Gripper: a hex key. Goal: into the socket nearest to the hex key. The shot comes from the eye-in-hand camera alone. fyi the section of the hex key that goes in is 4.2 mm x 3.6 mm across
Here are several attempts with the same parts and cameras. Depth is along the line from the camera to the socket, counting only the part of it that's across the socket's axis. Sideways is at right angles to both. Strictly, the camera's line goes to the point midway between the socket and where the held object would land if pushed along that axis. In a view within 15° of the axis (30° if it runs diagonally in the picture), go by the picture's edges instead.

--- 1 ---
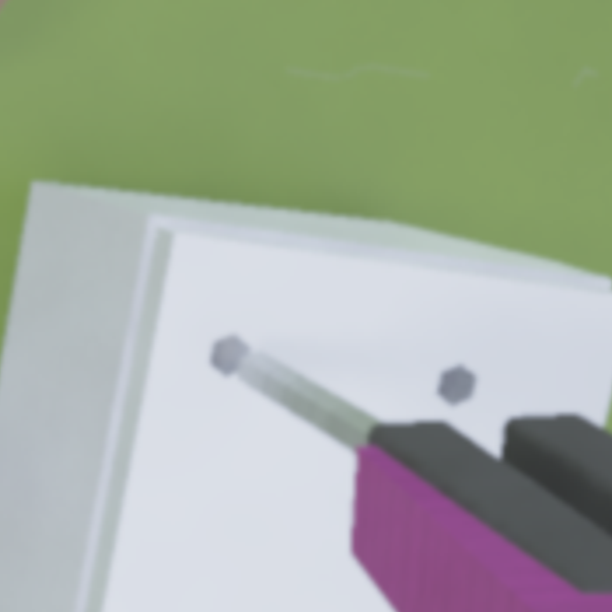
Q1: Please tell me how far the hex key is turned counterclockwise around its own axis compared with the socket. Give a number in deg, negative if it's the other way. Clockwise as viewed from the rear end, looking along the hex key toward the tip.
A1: 0
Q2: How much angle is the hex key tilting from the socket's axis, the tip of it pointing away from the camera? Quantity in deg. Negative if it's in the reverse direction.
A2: 0
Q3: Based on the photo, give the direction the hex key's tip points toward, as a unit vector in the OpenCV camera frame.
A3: [-0.11, -0.22, 0.97]

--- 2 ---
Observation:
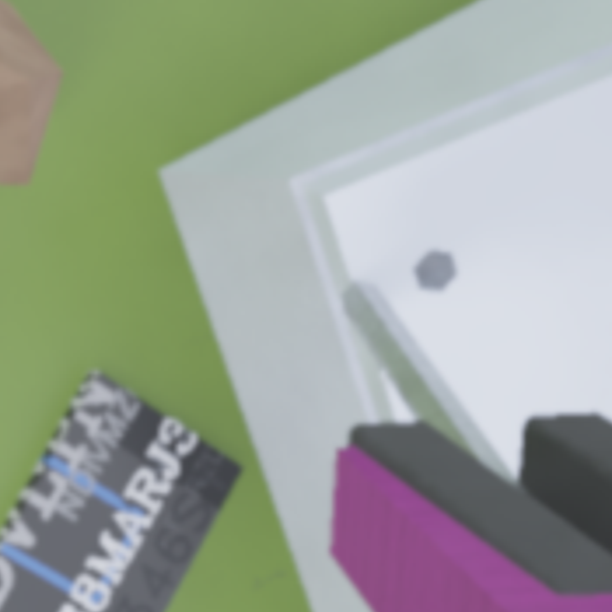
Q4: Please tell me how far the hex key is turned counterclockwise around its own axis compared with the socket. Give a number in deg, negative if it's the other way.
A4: -1
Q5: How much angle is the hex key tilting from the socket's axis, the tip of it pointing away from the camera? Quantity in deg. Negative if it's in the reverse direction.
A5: 5
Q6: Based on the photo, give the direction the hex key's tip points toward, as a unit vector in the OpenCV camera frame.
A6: [0.05, -0.37, 0.93]

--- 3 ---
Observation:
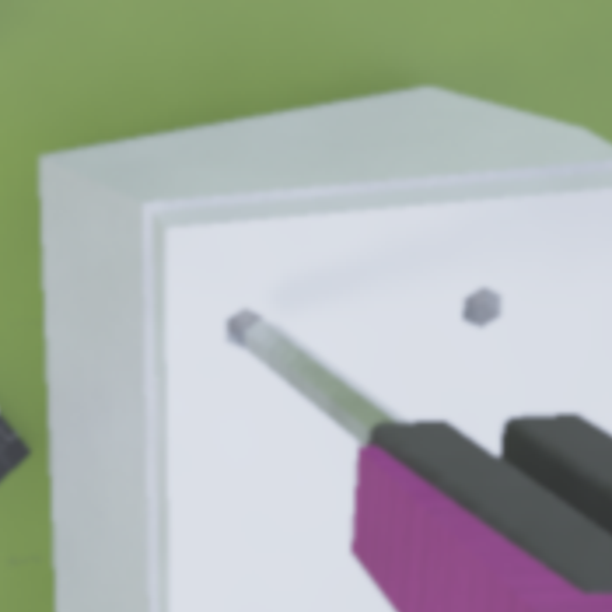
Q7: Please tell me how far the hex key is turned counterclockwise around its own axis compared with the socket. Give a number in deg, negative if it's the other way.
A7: 5
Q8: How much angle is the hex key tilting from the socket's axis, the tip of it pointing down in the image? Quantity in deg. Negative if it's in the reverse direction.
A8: 5
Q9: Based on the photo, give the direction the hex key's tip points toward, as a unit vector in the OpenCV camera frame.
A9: [-0.10, -0.29, 0.95]
